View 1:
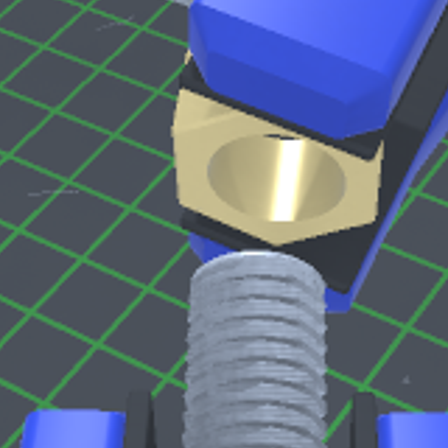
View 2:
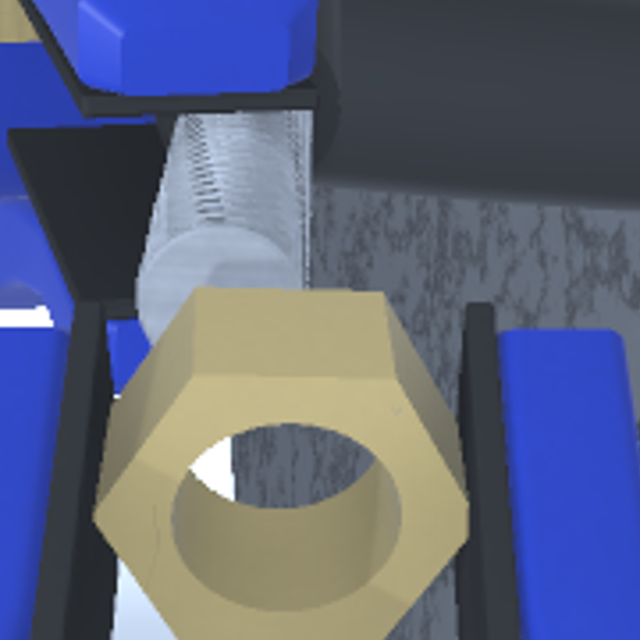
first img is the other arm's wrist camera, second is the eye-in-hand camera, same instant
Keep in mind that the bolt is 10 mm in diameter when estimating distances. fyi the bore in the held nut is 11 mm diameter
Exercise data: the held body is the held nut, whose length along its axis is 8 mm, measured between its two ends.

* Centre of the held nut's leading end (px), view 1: (276, 179)
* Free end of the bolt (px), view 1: (257, 283)
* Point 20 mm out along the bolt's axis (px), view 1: (261, 64)
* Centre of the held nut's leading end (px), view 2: (281, 421)
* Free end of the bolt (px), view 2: (220, 305)
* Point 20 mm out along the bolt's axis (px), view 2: (197, 476)
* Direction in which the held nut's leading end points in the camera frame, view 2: [-0.06, -0.47, 0.88]
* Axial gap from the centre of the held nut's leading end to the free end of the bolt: 12 mm
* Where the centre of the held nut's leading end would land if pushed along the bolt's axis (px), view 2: (286, 328)
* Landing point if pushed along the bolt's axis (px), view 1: (274, 309)
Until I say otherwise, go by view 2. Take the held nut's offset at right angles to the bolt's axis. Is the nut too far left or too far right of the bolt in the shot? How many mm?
Right, 4 mm
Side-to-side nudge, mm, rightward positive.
-4 mm
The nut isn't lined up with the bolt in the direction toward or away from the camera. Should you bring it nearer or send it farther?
Nearer
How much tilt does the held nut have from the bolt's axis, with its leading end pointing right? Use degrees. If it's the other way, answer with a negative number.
-4
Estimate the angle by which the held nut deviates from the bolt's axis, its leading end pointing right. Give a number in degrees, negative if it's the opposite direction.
-4
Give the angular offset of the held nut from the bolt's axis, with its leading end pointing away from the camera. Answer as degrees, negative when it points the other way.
-6
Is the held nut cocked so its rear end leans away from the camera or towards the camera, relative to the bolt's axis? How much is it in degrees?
Away, 6°
